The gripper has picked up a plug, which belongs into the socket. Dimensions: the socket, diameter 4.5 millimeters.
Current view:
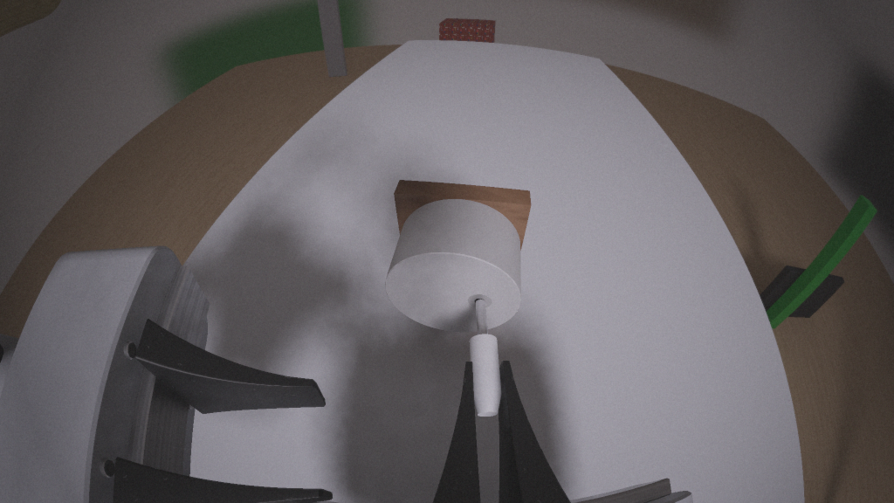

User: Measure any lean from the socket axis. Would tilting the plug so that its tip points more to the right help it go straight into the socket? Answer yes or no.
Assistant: yes
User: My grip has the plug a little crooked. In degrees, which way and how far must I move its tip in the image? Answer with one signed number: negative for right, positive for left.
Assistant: -8°
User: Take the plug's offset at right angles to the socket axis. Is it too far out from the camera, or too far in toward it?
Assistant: Too far in toward the camera, 4.2 mm.
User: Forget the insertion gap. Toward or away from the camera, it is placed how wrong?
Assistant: Too much toward the camera
